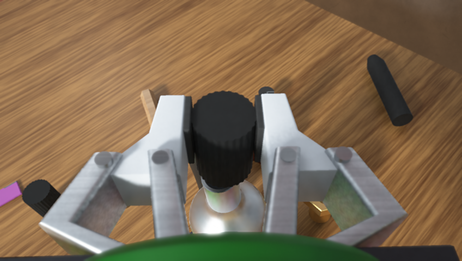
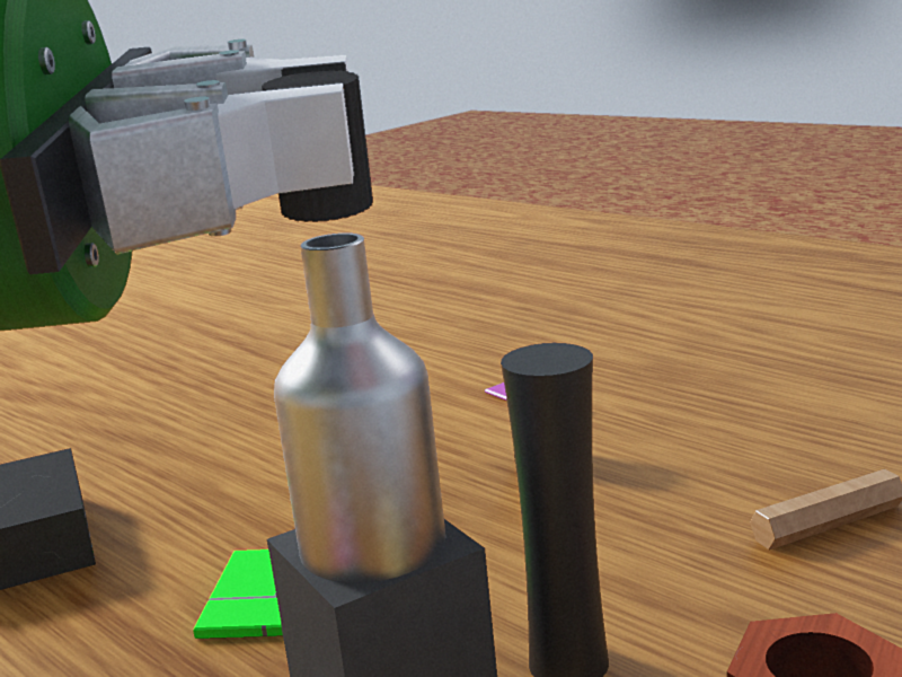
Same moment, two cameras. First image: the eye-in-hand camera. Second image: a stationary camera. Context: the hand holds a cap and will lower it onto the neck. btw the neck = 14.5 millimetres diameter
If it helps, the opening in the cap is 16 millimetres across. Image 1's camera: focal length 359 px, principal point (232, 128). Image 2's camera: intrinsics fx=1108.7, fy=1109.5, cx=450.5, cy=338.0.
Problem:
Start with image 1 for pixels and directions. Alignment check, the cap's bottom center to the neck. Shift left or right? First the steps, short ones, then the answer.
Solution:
Bottom at (224, 163), neck at (219, 175)
Gap along the axis ≈ 8.4 mm
Pushed straight on, it lands at (226, 174)
Its miss has a component of 7.6 px right
Scale that way ≈ 2.58 px/mm
Offset = 7.6 / 2.58 = 2.9 mm
Final answer: left
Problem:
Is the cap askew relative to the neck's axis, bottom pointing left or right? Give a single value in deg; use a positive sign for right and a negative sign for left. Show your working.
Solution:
Bottom at (224, 163)
20 mm back along its center line: (223, 130)
If it were straight, that would be at (218, 130)
The difference has a component of 5.9 px right
At about 3.08 px/mm, that's 5.9 / 3.08 = 1.9 mm
Its top leans asin(1.9 / 20) = 5° that way, so its bottom points left
Final answer: -5
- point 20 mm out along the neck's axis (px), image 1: (212, 146)
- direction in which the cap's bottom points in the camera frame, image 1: [-0.01, 0.62, 0.79]
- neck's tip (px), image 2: (332, 240)
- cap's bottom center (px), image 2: (327, 207)
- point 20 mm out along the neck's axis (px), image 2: (320, 152)
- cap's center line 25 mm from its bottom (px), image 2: (312, 94)
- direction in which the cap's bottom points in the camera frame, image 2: [0.08, 0.91, 0.41]
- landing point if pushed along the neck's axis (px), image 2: (332, 243)
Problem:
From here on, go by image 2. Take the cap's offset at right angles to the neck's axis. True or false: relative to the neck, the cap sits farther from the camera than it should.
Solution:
False
